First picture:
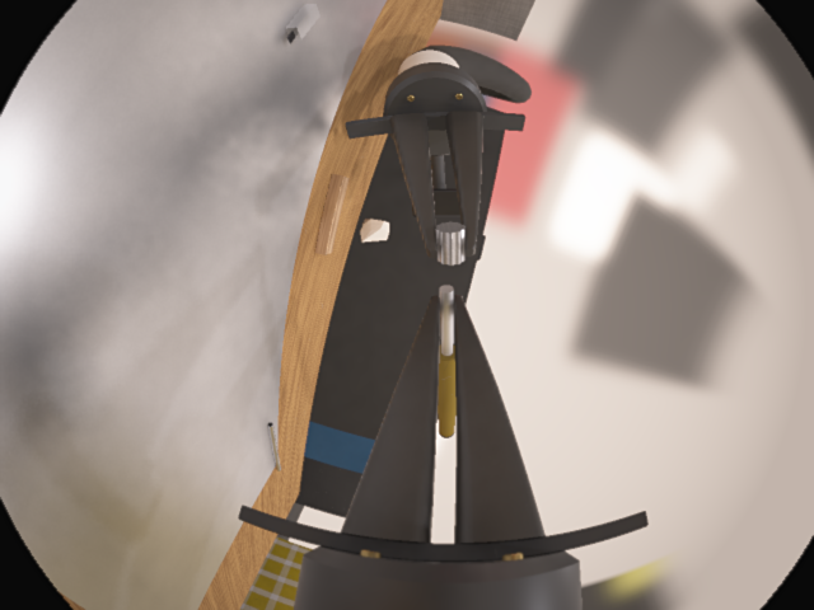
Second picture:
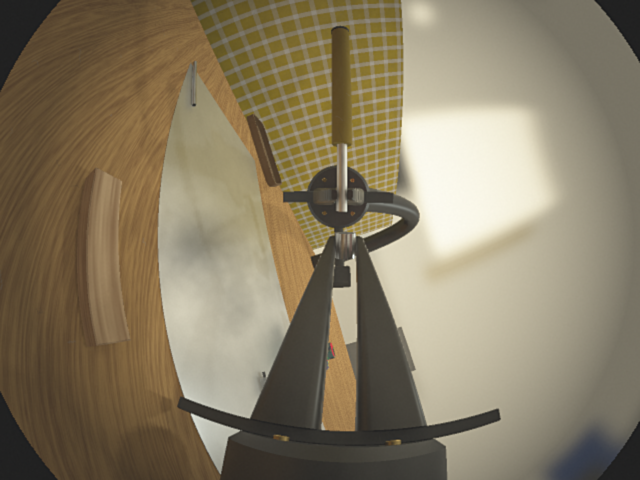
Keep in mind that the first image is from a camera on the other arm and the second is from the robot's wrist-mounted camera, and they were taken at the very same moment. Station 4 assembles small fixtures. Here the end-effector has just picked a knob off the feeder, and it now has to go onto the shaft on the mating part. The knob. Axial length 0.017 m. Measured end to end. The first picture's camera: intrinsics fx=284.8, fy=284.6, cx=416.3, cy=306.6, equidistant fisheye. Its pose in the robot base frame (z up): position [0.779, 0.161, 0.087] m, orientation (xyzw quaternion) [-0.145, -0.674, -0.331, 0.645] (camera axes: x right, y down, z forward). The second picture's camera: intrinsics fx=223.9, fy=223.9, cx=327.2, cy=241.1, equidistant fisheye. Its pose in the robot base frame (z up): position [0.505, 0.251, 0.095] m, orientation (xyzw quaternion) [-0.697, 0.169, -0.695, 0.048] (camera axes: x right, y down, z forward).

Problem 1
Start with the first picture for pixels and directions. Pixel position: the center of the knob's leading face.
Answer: (451, 258)
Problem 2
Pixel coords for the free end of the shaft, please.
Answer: (446, 288)
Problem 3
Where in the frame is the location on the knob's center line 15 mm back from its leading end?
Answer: (450, 230)
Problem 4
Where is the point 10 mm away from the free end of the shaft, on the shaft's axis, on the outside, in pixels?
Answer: (446, 272)
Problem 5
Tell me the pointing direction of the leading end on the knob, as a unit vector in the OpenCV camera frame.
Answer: [0.08, 0.78, 0.62]
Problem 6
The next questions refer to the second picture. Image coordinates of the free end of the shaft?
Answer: (341, 211)
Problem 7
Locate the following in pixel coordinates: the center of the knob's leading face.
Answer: (345, 232)
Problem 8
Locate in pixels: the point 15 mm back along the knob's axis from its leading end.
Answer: (345, 254)
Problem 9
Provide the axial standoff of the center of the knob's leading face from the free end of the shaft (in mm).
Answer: 14.4 mm
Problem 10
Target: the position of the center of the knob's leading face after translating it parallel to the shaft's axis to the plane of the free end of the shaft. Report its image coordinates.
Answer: (346, 211)
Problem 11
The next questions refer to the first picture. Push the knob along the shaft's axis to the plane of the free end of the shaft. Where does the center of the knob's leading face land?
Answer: (451, 282)
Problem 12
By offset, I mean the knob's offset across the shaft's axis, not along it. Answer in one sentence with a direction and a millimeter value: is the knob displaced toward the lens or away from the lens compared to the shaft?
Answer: It is displaced 6.2 mm away from the lens.
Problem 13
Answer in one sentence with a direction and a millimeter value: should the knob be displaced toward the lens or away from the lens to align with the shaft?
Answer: It should be displaced 6.2 mm toward the lens.
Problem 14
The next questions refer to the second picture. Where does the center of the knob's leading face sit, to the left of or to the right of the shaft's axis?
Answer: Right
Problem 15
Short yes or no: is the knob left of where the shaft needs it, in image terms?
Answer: No
